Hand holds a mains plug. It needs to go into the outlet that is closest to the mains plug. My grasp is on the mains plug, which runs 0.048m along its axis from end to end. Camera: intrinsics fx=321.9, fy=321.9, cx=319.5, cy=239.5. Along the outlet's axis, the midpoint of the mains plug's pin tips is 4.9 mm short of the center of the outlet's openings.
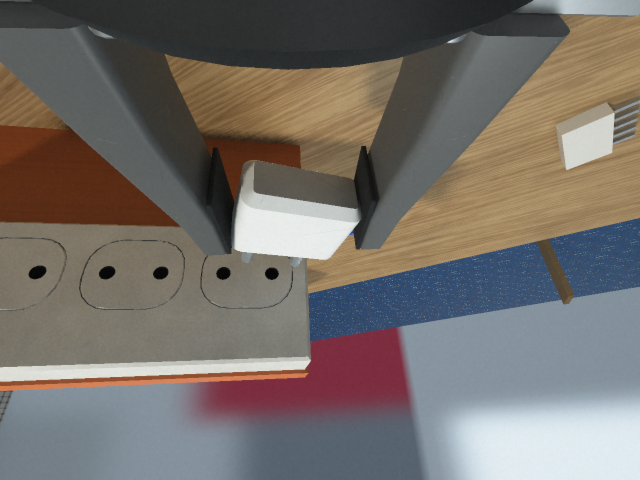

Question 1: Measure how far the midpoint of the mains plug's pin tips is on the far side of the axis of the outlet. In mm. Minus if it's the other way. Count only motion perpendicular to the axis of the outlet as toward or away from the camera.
3
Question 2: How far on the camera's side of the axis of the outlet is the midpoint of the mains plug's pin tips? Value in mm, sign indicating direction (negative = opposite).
-3
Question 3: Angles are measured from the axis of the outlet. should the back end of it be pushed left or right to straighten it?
left
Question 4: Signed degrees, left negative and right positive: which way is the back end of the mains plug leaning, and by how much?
+12°
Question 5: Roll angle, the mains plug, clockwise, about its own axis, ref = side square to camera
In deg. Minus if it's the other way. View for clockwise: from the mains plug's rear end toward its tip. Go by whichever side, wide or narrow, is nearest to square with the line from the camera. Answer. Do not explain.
-23
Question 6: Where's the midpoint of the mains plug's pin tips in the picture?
(270, 260)
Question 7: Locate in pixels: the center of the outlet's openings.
(247, 273)
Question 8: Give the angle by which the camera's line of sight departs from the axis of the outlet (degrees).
24
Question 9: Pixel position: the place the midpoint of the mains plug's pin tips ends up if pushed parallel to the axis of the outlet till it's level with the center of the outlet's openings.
(270, 265)
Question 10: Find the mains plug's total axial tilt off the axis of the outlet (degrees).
12
